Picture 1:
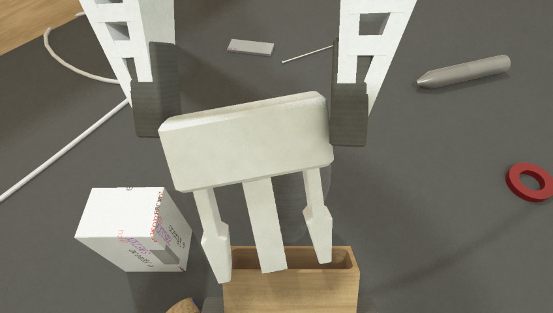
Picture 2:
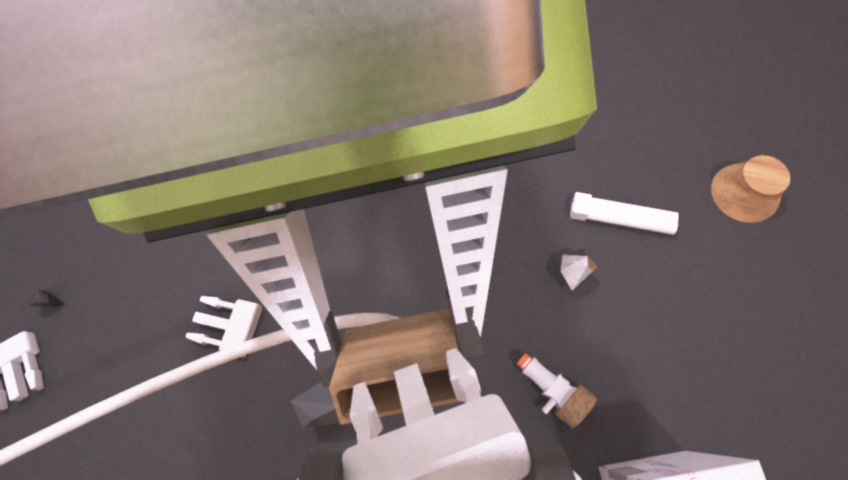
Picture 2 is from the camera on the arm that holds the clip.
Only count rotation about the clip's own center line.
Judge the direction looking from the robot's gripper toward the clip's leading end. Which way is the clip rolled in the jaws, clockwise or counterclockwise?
Counterclockwise
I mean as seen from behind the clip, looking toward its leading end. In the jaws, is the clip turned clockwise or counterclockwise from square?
Counterclockwise
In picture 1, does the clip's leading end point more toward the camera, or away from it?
Away
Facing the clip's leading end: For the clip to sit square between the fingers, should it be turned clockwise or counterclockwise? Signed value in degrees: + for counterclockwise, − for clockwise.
17
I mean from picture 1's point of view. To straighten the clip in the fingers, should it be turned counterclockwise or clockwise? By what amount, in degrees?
17° clockwise
